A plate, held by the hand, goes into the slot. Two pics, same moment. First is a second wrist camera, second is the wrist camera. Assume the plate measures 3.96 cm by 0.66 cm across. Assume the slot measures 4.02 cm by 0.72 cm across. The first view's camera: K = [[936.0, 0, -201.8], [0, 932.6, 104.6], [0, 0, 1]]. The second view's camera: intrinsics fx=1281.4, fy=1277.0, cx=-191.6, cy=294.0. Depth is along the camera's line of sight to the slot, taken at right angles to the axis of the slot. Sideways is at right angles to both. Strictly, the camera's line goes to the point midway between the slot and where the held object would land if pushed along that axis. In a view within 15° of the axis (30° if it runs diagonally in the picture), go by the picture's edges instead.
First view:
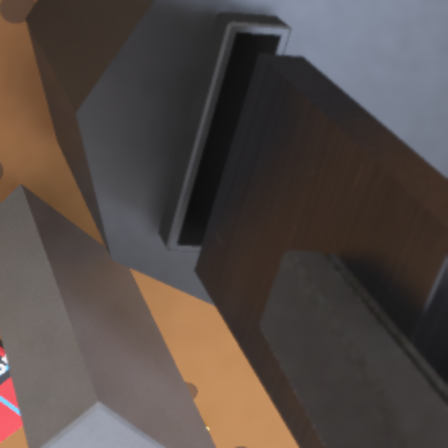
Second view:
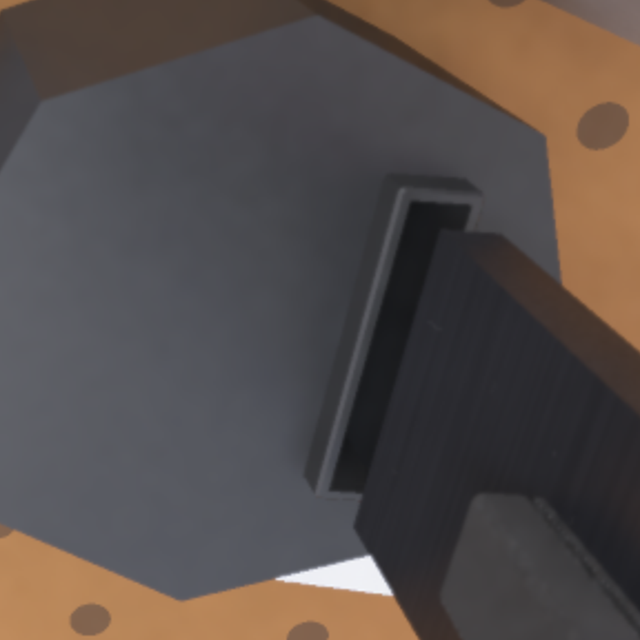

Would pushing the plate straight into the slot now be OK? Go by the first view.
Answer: Yes. It's lined up and straight, so slide it straight in.
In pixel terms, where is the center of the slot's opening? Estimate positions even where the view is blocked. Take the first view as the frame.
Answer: (226, 145)
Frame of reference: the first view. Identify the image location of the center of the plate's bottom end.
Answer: (244, 169)
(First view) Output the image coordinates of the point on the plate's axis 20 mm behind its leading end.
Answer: (302, 240)
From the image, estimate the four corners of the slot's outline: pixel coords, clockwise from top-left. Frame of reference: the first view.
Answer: (236, 31), (282, 34), (217, 248), (176, 245)
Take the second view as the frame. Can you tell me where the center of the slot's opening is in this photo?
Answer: (396, 355)
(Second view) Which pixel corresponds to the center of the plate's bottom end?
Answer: (422, 387)
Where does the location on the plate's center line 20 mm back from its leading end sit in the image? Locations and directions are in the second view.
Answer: (499, 484)
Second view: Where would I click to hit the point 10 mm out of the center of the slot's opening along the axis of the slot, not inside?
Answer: (429, 397)
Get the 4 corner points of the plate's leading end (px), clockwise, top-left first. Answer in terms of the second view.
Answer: (439, 228), (500, 232), (406, 530), (352, 526)
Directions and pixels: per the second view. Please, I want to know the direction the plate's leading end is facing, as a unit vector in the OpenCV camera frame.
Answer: [0.04, -0.43, 0.90]
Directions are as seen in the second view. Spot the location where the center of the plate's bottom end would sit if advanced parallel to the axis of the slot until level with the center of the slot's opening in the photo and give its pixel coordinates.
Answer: (396, 355)
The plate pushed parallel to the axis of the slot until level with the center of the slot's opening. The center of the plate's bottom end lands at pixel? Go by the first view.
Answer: (226, 145)
